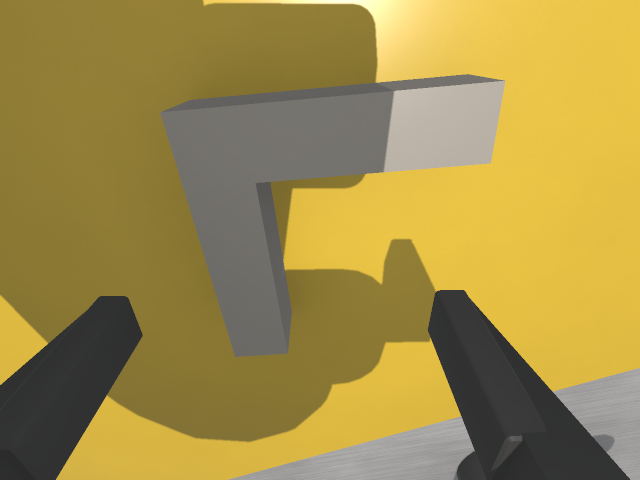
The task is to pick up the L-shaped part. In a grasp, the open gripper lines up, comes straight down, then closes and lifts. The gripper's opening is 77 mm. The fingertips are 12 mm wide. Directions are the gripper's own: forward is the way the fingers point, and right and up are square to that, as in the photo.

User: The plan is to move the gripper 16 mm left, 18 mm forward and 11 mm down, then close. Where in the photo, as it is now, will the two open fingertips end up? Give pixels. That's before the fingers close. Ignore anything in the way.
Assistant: (122, 305) and (359, 301)

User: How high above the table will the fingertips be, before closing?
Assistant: 25 mm

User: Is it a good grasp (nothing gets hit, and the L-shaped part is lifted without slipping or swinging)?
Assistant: No.

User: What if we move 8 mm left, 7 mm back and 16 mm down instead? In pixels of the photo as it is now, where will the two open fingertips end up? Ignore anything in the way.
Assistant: (111, 379) and (398, 374)
